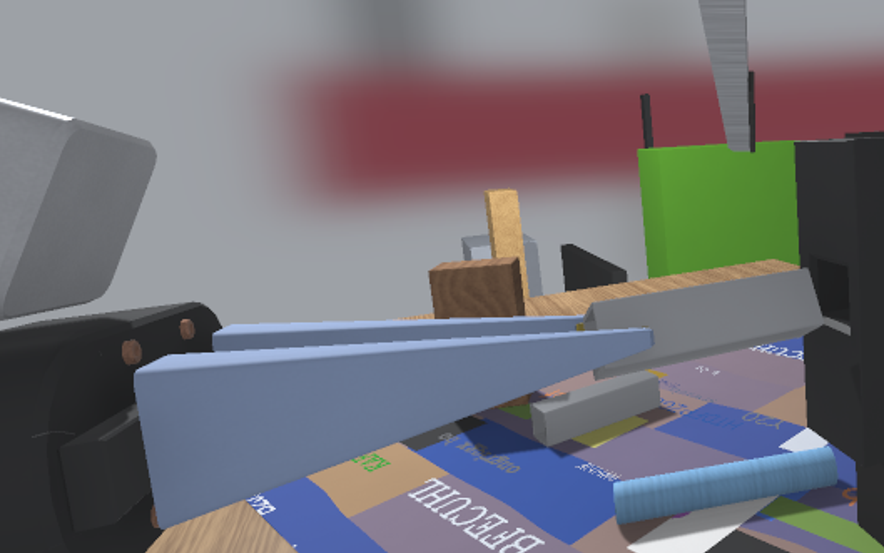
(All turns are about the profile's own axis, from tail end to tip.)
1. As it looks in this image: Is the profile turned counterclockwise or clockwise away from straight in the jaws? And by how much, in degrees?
counterclockwise, 22°

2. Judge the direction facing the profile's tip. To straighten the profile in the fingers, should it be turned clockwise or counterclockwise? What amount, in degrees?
counterclockwise, 22°
